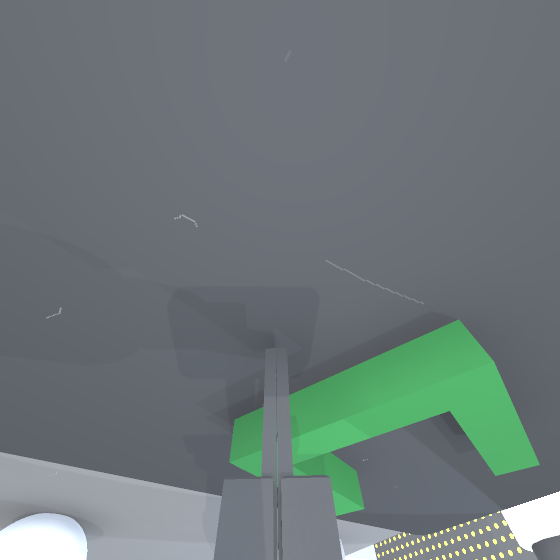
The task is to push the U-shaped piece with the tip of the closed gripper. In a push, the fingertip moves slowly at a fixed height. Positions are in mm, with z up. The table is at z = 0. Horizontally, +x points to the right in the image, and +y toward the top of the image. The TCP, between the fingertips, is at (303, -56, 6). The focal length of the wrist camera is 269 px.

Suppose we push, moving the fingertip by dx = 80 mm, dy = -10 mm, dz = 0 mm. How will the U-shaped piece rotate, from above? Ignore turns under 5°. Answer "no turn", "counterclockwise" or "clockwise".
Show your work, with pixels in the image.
The push goes from (276, 358) to (431, 369).
In the image, it goes mostly right.
The center of mass is at (372, 433). Projected to the push's height, it's at (370, 423).
The push's line passes above the center of mass.
Pushing right, above the center of mass, turns it clockwise.
Answer: clockwise

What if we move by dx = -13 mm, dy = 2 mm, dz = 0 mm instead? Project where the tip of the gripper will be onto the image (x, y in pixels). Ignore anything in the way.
(249, 355)

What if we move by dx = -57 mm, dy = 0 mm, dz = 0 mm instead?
(160, 360)

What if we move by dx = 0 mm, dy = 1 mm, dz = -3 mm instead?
(276, 352)

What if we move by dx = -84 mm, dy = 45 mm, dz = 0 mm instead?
(60, 285)
